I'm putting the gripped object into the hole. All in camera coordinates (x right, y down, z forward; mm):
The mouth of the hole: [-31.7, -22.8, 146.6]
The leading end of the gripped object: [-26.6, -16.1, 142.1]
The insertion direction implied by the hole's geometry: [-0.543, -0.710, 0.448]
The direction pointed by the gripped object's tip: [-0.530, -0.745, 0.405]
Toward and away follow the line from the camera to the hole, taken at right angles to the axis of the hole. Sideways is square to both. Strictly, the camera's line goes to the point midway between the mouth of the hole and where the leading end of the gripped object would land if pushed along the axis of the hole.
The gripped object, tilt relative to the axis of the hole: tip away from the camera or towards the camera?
towards

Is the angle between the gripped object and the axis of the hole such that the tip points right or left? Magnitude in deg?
right, 2°

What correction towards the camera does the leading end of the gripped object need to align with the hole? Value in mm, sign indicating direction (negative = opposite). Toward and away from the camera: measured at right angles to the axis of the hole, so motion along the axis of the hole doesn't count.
-0.2
